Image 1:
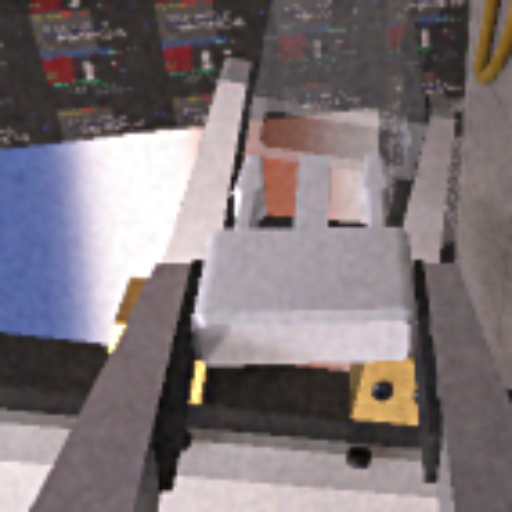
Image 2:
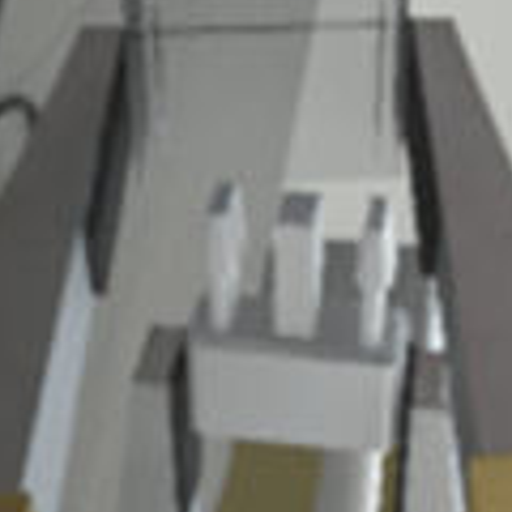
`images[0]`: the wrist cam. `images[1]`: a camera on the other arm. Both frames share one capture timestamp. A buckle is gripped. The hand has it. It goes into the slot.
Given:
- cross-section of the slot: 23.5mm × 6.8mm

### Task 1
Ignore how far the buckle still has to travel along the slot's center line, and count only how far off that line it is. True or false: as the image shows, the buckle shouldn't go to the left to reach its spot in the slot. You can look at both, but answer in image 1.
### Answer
True
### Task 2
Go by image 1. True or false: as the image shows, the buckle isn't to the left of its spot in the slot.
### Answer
False
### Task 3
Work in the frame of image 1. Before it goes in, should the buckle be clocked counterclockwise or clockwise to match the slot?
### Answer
clockwise
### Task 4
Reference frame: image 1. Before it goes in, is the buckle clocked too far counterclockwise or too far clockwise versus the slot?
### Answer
counterclockwise
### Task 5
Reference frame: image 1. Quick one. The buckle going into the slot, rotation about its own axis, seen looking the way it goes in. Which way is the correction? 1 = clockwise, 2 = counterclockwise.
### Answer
1
